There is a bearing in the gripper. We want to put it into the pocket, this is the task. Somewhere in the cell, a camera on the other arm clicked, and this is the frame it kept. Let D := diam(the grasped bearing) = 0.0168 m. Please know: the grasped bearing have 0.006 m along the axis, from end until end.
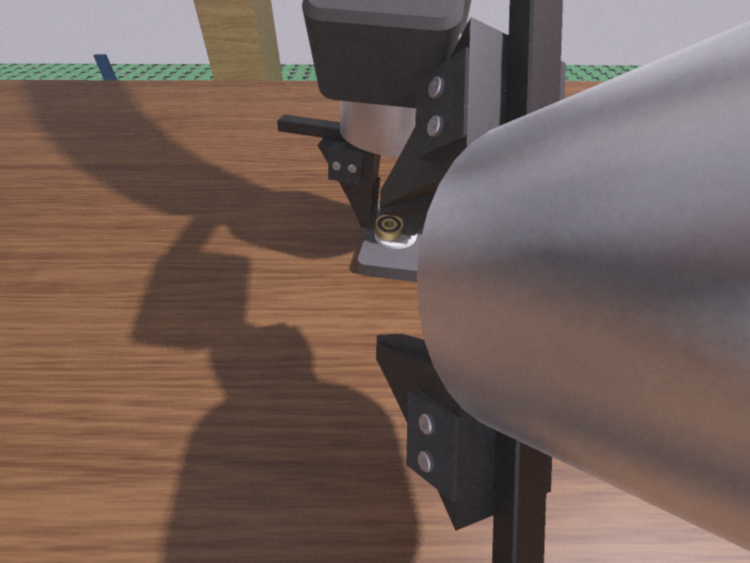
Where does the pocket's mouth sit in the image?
(395, 233)
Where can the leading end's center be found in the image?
(388, 230)
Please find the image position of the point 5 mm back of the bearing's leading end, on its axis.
(389, 224)
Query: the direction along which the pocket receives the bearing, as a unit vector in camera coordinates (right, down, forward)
[0.00, 0.73, 0.68]
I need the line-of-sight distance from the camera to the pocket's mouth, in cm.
22.8 cm
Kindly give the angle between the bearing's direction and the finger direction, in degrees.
10 degrees
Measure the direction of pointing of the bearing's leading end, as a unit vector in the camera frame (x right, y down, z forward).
[-0.05, 0.62, 0.78]
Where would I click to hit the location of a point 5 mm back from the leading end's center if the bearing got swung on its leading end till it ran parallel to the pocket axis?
(388, 223)
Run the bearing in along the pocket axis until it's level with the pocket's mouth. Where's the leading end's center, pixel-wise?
(388, 232)
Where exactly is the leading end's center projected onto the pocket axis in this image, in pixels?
(395, 231)
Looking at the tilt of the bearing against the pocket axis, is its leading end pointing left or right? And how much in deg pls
Left, 3 degrees
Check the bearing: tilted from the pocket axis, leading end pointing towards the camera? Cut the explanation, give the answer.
No
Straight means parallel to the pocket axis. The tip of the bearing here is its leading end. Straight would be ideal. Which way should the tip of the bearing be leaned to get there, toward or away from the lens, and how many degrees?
Toward the lens, 8°
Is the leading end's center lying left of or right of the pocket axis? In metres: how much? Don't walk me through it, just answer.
Left, 0.004 m
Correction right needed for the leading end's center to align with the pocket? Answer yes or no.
Yes
